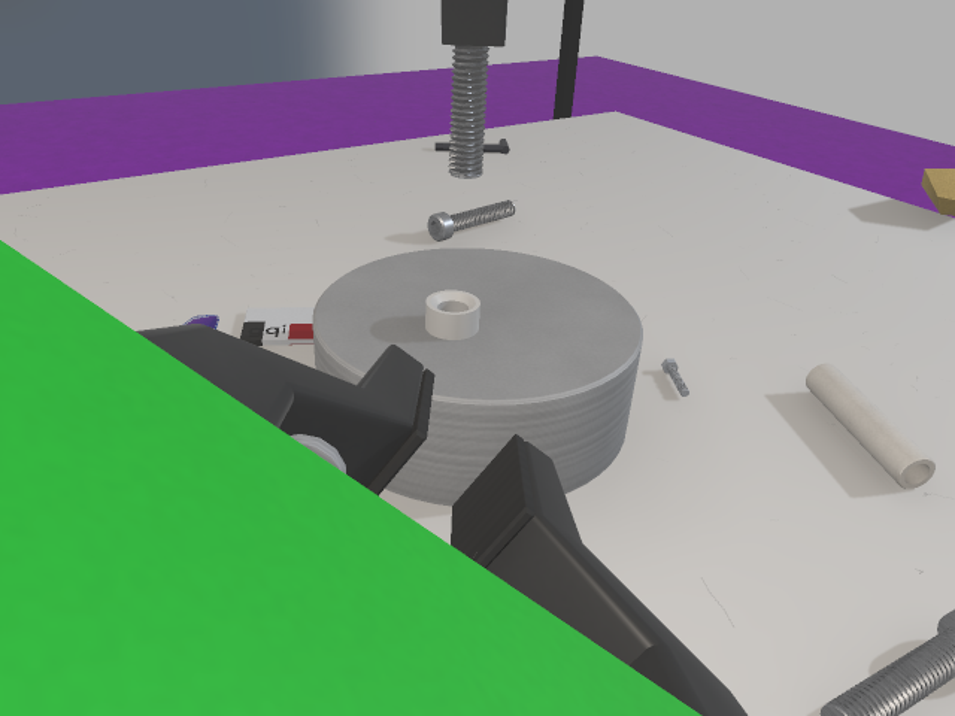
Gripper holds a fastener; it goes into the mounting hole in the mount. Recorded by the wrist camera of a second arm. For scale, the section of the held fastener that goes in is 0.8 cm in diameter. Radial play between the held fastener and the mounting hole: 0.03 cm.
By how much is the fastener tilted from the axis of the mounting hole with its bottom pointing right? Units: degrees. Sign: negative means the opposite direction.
0.0

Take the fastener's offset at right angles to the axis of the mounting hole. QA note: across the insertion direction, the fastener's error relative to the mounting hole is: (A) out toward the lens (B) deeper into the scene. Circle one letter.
A

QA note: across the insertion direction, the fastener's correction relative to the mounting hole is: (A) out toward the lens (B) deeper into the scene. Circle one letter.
B
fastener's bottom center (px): (465, 173)
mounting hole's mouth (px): (453, 301)
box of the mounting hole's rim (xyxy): [437, 294, 469, 309]
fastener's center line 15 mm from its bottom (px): (468, 106)
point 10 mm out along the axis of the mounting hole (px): (454, 267)
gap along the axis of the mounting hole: 40 mm
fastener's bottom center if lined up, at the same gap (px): (458, 154)
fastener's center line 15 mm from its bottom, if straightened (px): (468, 106)
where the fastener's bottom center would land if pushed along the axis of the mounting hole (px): (458, 328)
